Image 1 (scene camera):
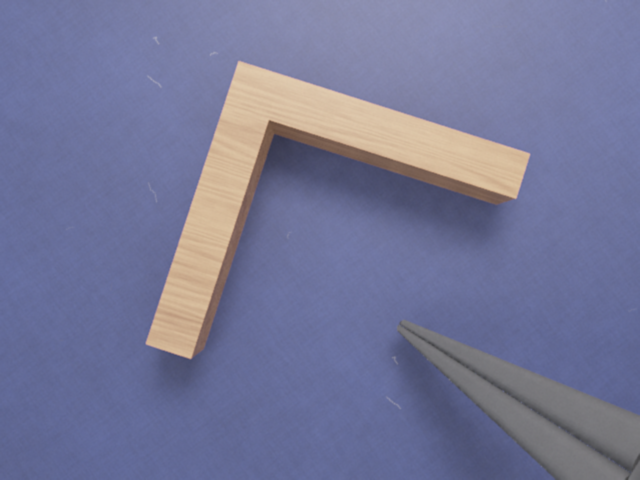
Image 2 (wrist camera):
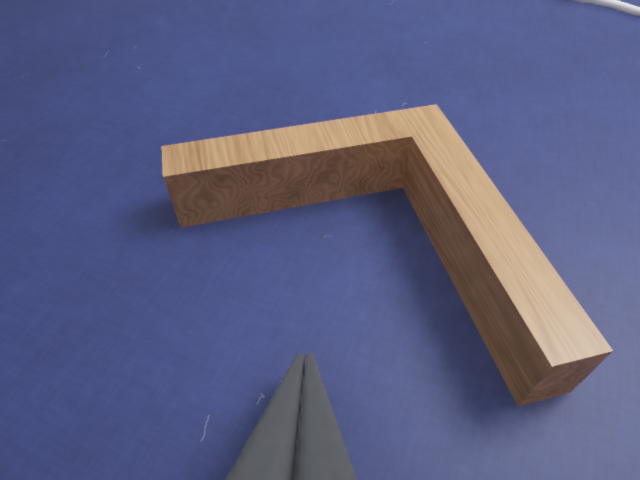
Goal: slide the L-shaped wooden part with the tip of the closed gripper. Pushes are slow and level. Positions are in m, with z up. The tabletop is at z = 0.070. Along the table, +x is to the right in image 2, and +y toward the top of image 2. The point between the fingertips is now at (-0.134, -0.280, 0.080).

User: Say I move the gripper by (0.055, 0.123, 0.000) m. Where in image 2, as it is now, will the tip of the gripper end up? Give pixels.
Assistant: (417, 144)

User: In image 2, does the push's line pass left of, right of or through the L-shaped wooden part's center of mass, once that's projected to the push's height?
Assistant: Through it

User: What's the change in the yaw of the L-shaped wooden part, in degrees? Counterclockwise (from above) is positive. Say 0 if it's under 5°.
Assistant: 0
